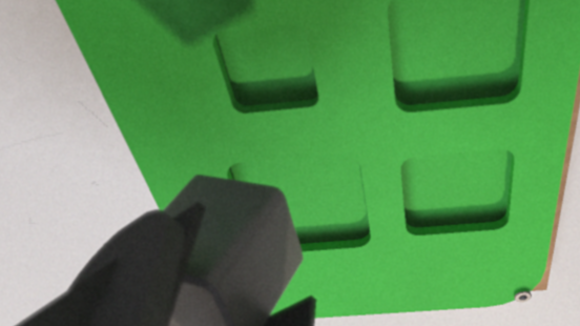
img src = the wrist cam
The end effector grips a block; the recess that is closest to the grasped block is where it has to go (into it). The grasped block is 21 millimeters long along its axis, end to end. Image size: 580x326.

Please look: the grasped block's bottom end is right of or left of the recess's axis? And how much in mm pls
3 mm right
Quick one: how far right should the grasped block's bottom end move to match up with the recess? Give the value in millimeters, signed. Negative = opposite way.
-3
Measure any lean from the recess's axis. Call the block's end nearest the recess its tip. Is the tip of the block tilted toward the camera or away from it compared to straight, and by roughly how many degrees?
Toward the camera, 8°
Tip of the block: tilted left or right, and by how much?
Right by 20°
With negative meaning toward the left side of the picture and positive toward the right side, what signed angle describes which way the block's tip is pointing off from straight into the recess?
+20°
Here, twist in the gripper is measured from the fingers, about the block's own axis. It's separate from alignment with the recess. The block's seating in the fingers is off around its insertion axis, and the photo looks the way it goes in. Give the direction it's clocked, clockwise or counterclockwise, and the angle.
clockwise, 27°
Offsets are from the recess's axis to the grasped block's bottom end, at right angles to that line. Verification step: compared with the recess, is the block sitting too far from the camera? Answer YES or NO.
YES
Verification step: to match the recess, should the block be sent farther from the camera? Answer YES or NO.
NO
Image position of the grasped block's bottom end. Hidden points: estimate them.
[251, 217]
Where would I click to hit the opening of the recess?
[267, 71]
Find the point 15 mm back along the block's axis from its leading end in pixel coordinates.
[203, 282]
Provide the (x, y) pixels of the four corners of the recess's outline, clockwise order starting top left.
[209, 33], [304, 22], [320, 106], [235, 114]
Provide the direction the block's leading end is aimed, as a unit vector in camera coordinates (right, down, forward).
[0.36, -0.65, 0.66]
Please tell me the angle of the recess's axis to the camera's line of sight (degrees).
31
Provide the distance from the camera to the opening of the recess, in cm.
11.6 cm
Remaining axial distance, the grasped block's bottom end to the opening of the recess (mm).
31 mm
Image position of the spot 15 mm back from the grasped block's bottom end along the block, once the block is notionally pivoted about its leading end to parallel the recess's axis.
[236, 286]
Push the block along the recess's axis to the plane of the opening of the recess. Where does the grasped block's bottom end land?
[273, 114]
